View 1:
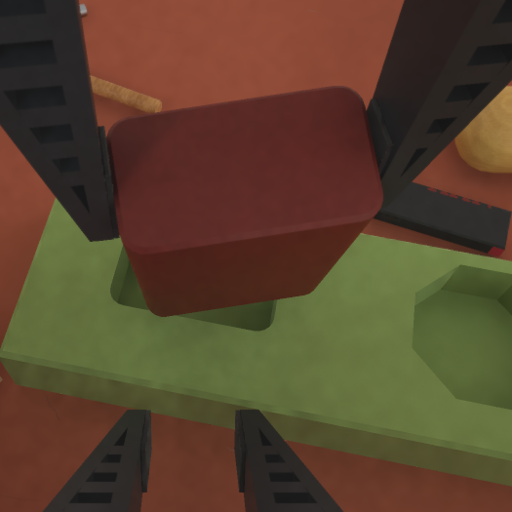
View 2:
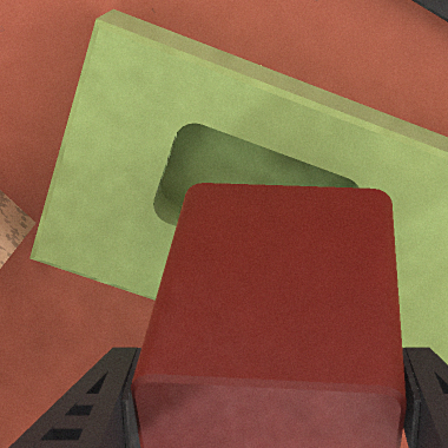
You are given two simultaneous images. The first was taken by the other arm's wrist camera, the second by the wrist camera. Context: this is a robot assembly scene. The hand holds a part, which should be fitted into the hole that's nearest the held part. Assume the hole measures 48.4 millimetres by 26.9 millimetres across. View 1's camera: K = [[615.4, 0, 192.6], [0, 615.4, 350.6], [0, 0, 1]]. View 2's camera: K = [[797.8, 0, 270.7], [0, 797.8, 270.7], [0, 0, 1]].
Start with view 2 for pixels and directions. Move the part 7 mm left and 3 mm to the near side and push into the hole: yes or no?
No. Tilt the part's tail end 4° right and 16° to the near side, pivoting on its leading end. Roll it 21° clockwise, as seen from its tail end. Then make that move, and guide it straight in.
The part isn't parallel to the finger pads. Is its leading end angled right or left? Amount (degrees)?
Right, 4°
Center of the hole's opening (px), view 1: (197, 278)
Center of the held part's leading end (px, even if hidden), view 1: (227, 261)
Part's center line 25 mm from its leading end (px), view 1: (232, 231)
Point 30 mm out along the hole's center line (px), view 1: (201, 216)
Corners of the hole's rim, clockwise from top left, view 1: (128, 226), (284, 255), (271, 334), (105, 301)
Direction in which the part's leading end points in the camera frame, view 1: [0.01, 0.13, 0.99]
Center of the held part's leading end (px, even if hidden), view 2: (288, 229)
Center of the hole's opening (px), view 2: (257, 201)
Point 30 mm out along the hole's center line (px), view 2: (254, 246)
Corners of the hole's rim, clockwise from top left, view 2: (181, 116), (368, 185), (326, 278), (148, 216)
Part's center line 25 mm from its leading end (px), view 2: (280, 299)
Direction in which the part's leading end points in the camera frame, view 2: [0.08, -0.63, 0.77]
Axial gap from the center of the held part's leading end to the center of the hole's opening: 12 mm
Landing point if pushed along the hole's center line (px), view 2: (287, 212)
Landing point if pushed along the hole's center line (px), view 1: (224, 283)
